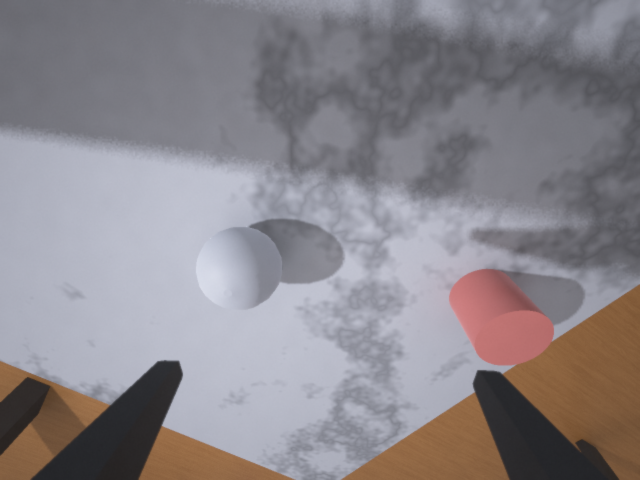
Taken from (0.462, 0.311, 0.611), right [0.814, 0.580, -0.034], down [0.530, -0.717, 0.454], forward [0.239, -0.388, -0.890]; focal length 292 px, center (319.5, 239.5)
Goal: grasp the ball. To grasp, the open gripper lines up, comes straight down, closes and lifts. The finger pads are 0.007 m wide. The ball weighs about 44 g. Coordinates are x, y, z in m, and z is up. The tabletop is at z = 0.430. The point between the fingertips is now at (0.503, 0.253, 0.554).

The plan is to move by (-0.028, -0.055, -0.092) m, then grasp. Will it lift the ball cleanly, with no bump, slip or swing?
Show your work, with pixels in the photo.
Open fingertips: (171, 272) and (307, 275)
Their height above the table: 0.032 m
Way in: clear.
The fingers overlap it by 0.020 m from their tips.
Width at the pads: 0.049 m
Once gripped, the pads press on it about 10° from head-on.
Weight: about 44 g
Center of mass: (240, 267), 0.001 m horizontally from the middle of where it's gripped
The pads can hold that.
Answer: Yes.

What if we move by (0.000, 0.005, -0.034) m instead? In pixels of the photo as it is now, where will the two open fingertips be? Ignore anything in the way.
(226, 285) and (447, 290)

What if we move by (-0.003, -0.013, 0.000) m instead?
(156, 387) and (433, 397)

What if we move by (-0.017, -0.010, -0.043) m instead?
(181, 276) and (381, 281)

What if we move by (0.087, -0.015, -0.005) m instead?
(377, 469) and (594, 478)

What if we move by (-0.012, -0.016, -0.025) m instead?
(166, 321) and (390, 327)

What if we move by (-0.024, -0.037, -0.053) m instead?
(154, 295) and (329, 299)
